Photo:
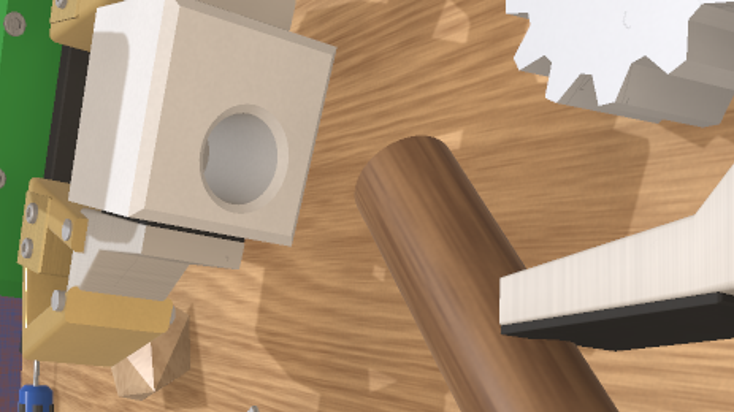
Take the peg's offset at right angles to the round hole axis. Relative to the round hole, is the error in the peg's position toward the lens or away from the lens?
Away from the lens
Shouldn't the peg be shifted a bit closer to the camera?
Yes
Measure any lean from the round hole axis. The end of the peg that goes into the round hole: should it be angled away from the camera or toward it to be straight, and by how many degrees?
Toward the camera, 10°
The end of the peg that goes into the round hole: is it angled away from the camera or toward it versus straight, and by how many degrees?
Away from the camera, 10°
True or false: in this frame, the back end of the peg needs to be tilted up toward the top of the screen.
True
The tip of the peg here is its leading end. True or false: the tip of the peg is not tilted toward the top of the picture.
False
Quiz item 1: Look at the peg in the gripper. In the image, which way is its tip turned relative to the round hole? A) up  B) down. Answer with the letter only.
A
